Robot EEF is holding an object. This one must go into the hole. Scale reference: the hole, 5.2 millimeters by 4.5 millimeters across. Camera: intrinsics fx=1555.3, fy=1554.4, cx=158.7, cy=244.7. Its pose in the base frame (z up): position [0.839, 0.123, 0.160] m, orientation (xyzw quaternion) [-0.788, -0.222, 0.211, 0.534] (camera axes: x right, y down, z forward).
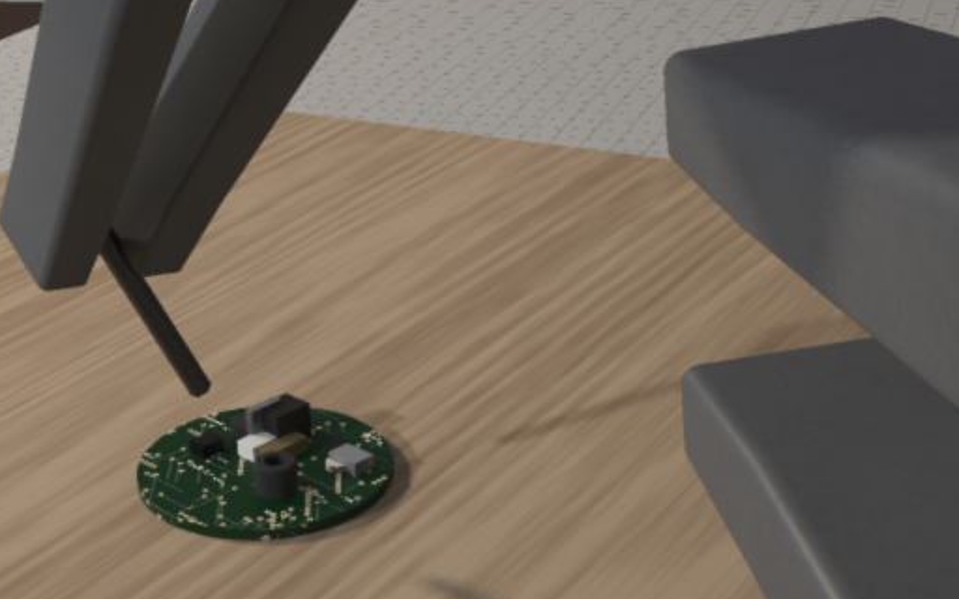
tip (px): (201, 390)
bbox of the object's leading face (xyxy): [191, 382, 211, 398]
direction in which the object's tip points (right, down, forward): [0.47, 0.76, 0.44]
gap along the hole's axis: 21.6 mm
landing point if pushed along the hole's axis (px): (211, 489)
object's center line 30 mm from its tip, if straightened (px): (187, 244)
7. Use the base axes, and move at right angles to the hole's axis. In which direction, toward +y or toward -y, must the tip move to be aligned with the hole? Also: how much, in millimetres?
+y, 15.7 mm
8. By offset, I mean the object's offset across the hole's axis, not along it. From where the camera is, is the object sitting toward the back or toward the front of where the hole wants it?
front
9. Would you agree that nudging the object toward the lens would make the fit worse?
Yes
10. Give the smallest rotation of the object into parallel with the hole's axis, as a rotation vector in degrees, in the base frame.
[-21, 14, 0]
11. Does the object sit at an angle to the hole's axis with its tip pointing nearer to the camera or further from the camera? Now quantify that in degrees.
further, 10°
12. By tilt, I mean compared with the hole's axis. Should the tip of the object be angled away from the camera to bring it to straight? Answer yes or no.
no
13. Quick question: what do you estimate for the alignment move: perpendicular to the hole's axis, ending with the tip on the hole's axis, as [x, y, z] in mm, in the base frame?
[5.2, 15.7, 0.0]
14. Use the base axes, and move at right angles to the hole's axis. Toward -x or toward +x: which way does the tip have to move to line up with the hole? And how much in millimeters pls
+x, 5.2 mm
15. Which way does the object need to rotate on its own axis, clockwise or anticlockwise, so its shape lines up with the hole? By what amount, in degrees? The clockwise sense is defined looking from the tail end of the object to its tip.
Hard to tell from this view: probably between 14° clockwise and 22° anticlockwise. A closer look or another angle would help.
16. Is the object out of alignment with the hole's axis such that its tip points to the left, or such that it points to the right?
right
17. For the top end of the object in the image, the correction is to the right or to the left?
right
